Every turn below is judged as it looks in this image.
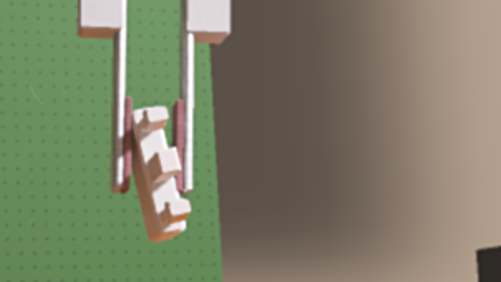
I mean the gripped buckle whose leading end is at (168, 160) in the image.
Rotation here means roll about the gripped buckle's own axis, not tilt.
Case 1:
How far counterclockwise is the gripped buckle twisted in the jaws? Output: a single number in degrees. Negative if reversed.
14
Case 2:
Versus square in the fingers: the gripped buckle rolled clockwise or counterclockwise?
Counterclockwise
